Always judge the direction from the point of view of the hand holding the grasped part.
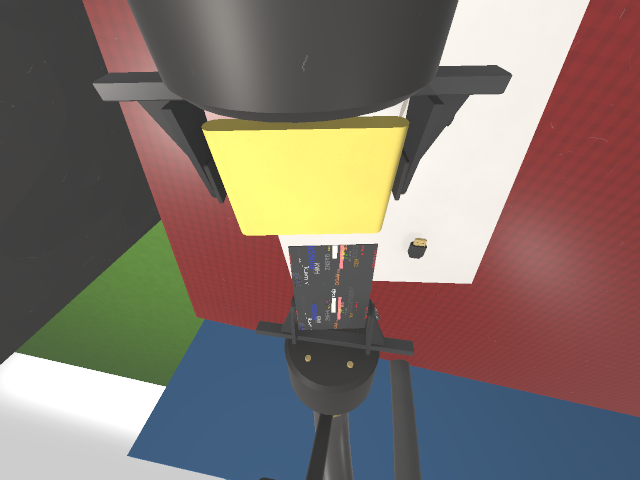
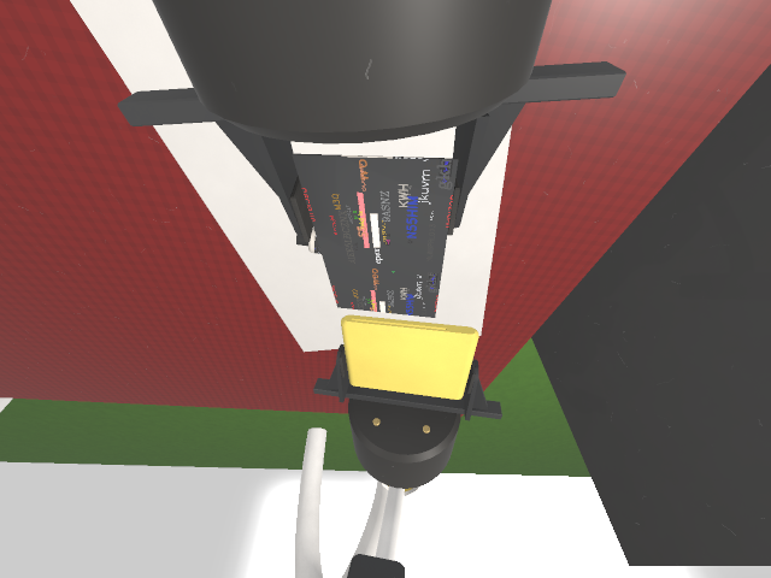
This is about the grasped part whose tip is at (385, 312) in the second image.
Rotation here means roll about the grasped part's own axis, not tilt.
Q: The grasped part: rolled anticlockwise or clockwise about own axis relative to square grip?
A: clockwise
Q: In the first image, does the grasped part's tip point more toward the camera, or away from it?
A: toward
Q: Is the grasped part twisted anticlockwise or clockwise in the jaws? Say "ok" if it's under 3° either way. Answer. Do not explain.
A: clockwise
